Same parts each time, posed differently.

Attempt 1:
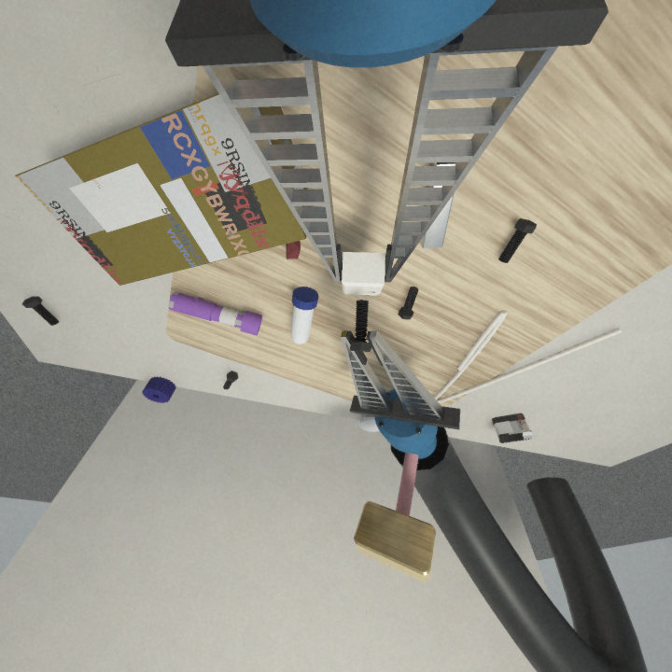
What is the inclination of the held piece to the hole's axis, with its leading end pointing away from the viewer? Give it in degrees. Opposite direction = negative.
0
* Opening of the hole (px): (369, 292)

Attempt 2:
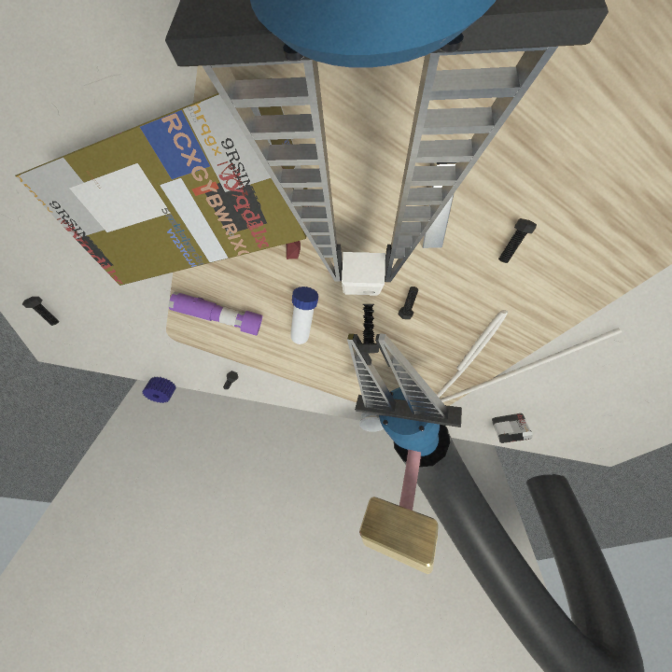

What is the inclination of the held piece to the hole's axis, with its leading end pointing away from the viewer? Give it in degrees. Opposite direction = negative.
-8
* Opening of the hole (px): (369, 292)

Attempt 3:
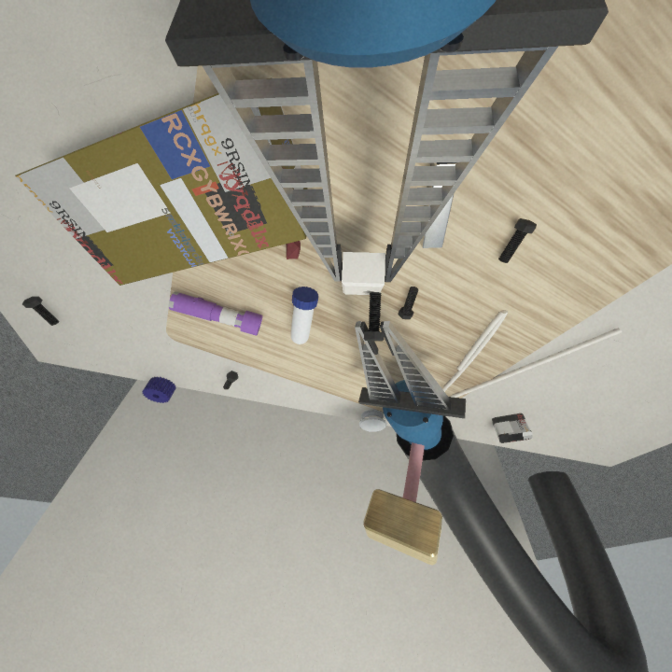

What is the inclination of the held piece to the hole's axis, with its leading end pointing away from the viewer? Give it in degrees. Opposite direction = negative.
0
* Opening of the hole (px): (369, 292)

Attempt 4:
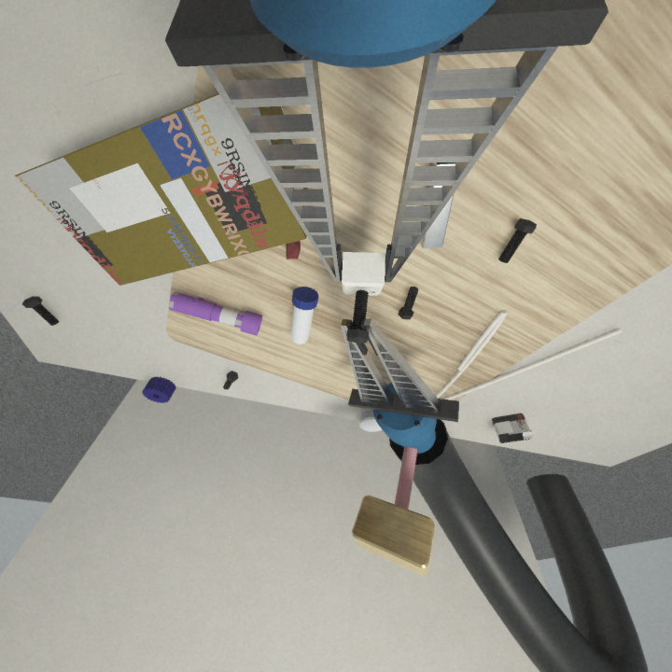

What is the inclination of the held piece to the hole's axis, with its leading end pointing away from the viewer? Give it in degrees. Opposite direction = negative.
10
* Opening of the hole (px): (369, 292)

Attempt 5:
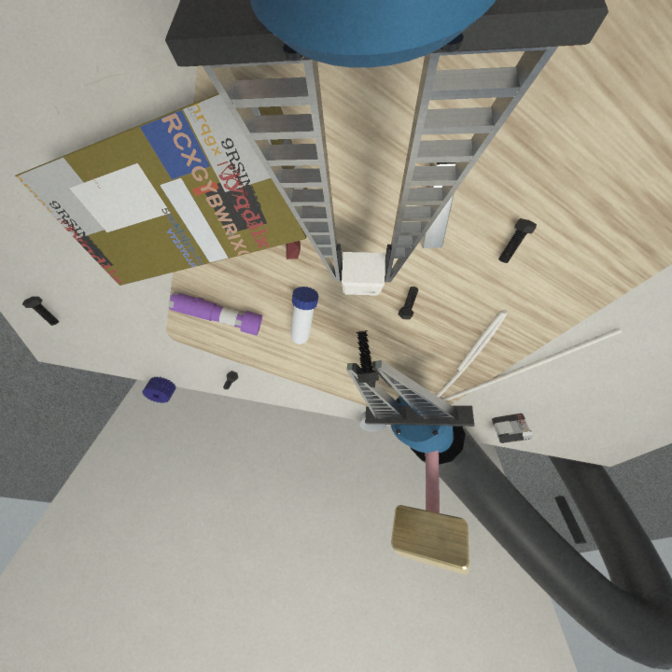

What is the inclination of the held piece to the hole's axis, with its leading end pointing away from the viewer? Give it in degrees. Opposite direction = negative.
-3
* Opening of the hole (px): (369, 292)

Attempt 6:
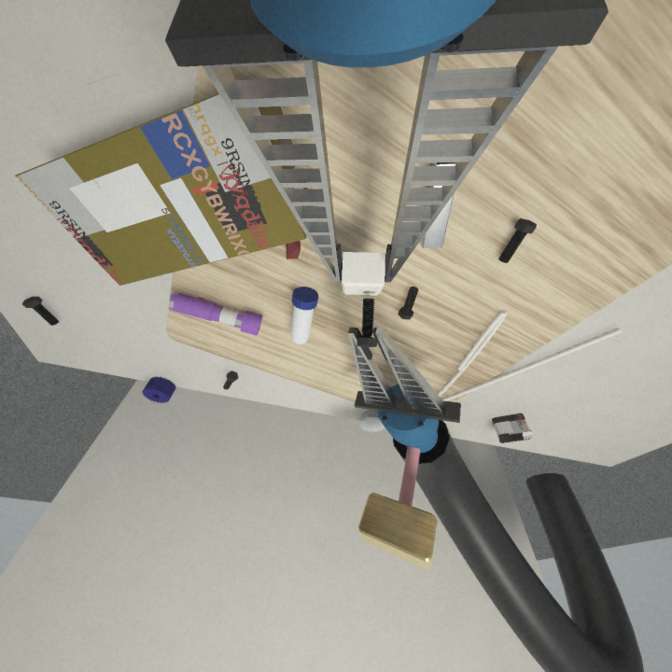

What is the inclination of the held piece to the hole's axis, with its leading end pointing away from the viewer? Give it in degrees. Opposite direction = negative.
0
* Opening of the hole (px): (369, 292)

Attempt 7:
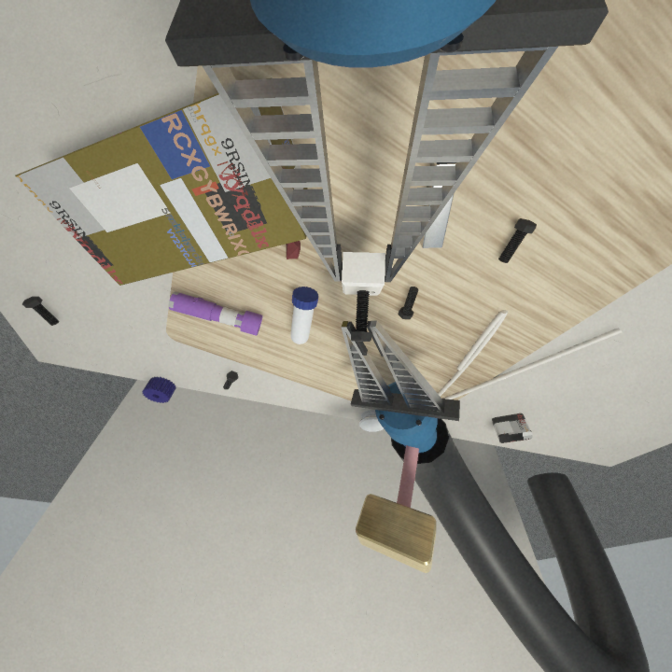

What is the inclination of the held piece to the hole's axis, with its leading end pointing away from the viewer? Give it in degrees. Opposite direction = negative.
0
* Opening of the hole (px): (369, 292)
